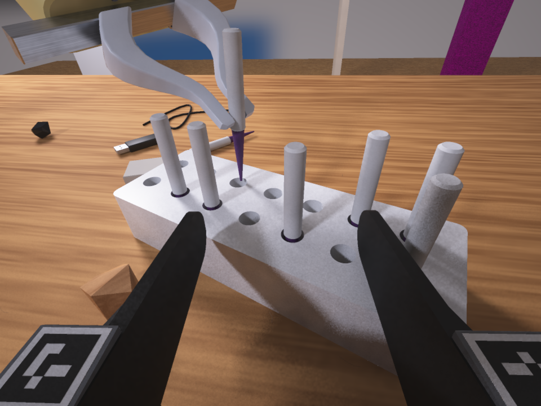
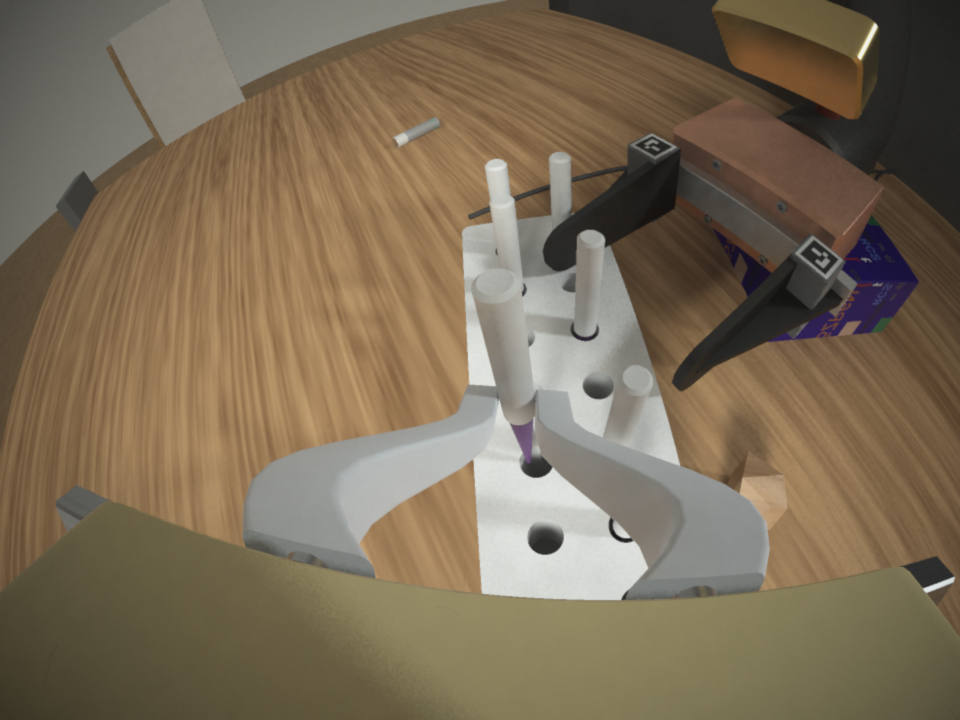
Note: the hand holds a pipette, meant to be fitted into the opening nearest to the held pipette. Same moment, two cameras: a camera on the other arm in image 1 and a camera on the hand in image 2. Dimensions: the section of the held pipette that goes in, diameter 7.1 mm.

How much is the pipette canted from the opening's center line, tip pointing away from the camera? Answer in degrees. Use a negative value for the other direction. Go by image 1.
0
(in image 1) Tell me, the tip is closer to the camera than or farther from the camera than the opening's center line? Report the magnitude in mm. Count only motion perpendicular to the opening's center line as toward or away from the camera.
Farther, 1.6 mm
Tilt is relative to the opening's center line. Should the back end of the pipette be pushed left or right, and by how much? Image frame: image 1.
Left, 2°
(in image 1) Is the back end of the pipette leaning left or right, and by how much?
Right, 2°
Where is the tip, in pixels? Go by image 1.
[241, 180]
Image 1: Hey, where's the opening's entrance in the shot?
[238, 182]
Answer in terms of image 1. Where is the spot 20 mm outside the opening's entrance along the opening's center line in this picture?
[234, 152]
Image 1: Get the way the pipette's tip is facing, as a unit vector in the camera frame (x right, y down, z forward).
[-0.01, 0.78, 0.62]
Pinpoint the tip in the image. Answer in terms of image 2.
[528, 461]
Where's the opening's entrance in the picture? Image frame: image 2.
[536, 461]
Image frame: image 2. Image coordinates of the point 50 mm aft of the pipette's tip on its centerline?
[512, 375]
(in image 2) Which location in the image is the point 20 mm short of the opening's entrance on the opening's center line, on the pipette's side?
[534, 437]
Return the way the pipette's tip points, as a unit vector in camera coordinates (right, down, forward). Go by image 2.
[0.15, 0.57, 0.81]
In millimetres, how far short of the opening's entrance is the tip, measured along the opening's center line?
0.2 mm
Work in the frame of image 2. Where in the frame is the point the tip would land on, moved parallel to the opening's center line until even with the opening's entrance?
[528, 461]
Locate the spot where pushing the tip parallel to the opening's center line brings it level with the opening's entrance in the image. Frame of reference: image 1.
[241, 180]
